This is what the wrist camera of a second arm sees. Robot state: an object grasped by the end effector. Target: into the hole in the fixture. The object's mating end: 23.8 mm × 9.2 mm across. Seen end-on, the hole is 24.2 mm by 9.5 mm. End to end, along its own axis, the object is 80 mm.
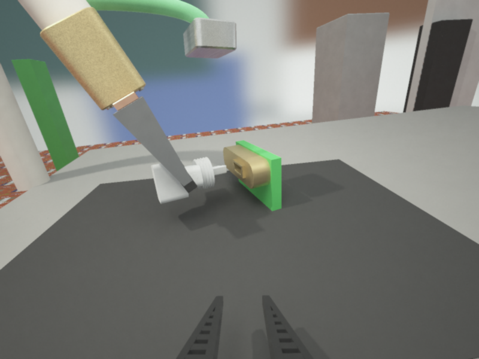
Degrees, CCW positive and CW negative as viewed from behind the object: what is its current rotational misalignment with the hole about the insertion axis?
17°

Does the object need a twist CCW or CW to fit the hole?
It needs a 17° twist CW.

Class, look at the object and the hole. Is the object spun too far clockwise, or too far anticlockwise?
anticlockwise

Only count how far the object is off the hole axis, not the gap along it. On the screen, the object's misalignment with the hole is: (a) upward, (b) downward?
(a) upward

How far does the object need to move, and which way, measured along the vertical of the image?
3.1 mm toward the bottom
